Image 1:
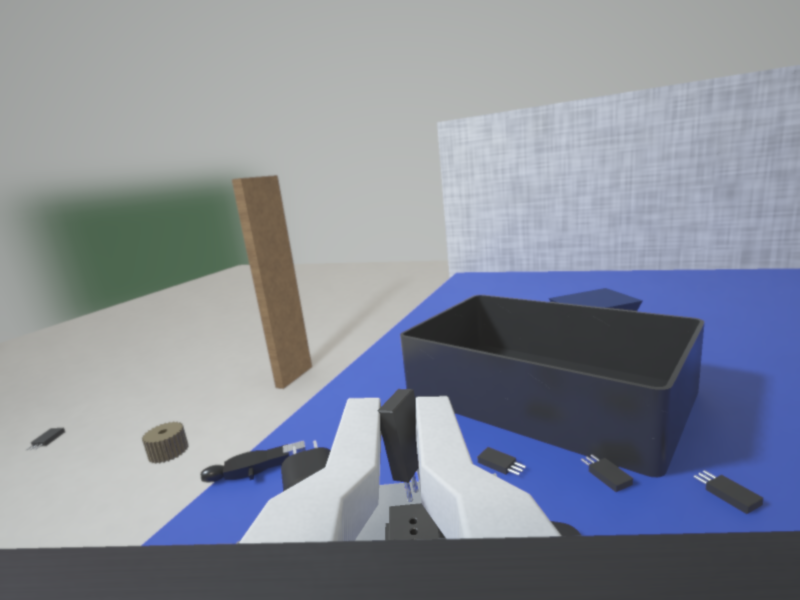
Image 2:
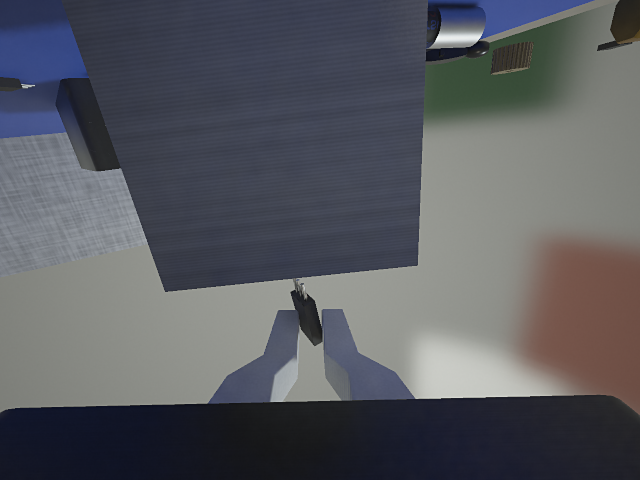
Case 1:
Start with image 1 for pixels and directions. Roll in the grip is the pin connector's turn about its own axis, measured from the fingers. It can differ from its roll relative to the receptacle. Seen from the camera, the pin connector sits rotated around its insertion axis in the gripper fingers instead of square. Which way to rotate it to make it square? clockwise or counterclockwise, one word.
counterclockwise
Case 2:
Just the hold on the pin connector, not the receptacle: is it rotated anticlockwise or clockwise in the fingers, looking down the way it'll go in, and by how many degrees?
Clockwise, 27°
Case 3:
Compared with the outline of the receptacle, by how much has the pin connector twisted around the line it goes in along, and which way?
Clockwise, 27°.
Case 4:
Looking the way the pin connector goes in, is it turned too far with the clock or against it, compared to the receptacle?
With it
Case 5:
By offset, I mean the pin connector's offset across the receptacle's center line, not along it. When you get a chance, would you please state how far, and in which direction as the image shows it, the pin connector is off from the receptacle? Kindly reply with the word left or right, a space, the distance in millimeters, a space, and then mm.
right 1.9 mm
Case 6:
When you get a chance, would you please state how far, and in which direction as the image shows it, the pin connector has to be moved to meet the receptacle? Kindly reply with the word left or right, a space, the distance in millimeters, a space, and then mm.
left 1.9 mm
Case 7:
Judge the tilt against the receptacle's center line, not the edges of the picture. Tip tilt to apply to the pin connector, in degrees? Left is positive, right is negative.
+5°
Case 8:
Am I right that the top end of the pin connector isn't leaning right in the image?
Yes
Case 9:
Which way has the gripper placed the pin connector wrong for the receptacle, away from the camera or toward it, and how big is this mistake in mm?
Away from the camera, 3.2 mm.
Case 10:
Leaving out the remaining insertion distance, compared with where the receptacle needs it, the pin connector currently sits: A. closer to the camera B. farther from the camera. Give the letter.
B
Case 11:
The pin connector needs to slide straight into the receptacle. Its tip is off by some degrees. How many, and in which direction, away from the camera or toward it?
3 degrees, toward the camera.
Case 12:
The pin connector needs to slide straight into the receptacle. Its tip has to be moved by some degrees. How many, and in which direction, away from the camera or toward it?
3 degrees, away from the camera.
